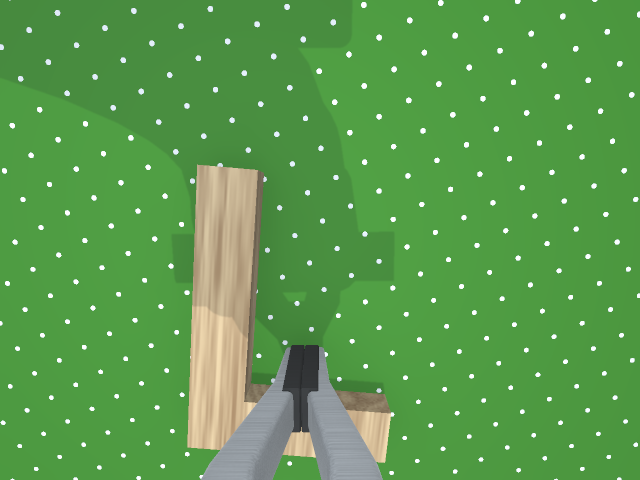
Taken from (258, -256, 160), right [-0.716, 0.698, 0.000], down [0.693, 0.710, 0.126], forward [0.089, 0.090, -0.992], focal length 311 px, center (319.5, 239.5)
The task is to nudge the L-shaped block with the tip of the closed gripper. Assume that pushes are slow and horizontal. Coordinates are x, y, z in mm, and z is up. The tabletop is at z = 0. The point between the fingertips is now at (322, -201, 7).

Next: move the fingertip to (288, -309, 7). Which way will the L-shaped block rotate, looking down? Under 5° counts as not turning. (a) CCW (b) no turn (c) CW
a

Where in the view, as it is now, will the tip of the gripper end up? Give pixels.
(198, 164)

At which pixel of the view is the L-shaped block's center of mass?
(257, 350)
